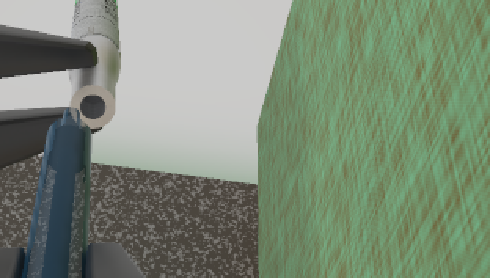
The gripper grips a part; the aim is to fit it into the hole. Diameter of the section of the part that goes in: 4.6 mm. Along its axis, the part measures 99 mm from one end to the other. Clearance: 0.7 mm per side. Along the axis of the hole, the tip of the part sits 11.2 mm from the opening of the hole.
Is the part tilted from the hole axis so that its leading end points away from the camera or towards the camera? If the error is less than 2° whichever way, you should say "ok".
ok

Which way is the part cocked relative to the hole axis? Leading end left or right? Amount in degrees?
0°

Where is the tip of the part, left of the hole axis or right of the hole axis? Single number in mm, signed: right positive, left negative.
-4.6

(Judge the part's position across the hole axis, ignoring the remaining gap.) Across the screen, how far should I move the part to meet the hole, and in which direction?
4.6 mm to the right

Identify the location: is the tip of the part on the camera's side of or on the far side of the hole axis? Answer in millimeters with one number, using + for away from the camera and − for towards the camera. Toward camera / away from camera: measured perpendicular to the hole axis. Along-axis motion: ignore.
-1.7

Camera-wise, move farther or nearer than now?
Farther
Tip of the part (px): (71, 115)
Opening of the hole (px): (92, 107)
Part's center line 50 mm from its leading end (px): (61, 212)
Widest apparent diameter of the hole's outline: 26 px
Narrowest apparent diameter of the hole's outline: 24 px
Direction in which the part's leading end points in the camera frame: [-0.02, -0.34, 0.94]
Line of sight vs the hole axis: 19°
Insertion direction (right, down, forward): [-0.02, -0.35, 0.93]
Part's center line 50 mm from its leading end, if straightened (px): (61, 217)
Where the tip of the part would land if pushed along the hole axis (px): (73, 98)
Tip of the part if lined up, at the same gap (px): (92, 123)
